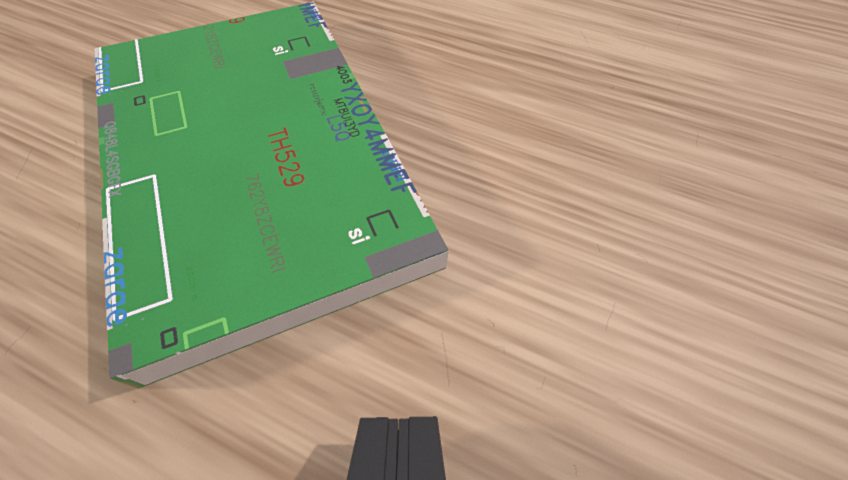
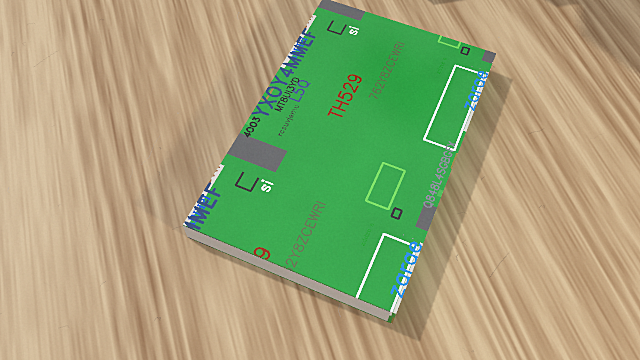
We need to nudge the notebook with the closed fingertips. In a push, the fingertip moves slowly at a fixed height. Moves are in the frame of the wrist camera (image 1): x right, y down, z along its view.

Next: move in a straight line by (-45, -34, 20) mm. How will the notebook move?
It slides, and turns clockwise by about 10° (seen from above).

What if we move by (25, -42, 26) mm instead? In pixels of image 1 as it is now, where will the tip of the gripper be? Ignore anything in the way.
(491, 250)
